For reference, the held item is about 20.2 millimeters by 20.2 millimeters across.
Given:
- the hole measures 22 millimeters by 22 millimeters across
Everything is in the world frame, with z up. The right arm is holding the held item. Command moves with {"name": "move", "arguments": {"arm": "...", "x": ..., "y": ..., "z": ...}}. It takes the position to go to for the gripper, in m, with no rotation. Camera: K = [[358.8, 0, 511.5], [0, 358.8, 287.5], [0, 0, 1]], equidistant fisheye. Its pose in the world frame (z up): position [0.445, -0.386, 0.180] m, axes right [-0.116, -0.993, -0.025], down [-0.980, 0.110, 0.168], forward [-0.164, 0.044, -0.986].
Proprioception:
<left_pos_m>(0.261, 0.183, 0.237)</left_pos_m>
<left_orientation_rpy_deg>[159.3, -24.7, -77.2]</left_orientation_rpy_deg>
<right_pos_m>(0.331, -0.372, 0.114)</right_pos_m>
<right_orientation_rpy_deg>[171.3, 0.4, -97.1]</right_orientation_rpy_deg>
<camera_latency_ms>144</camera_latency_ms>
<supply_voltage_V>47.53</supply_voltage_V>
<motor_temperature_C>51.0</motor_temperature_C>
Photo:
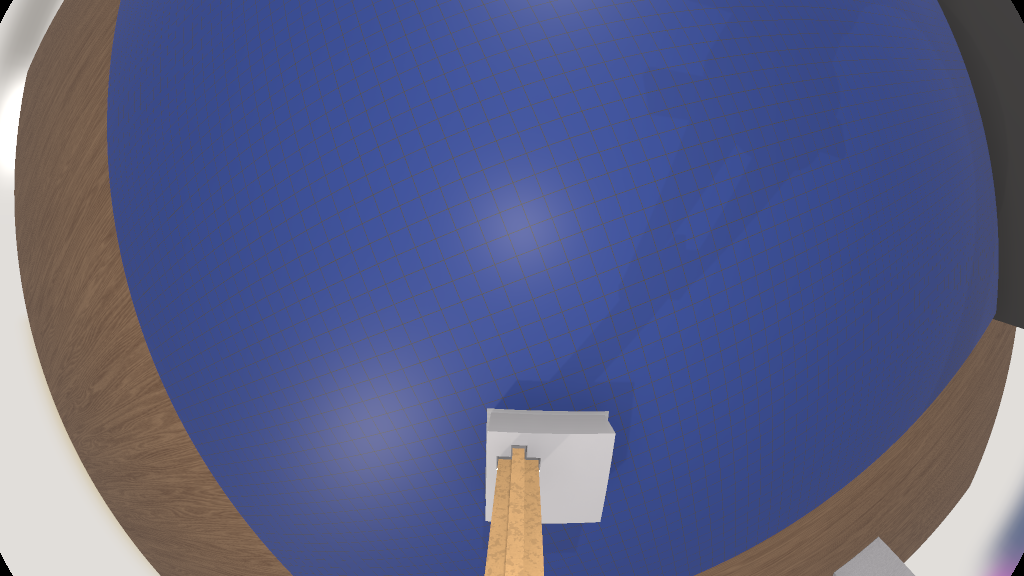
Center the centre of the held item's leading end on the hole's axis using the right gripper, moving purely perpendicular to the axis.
{"name": "move", "arguments": {"arm": "right", "x": 0.330, "y": -0.372, "z": 0.114}}
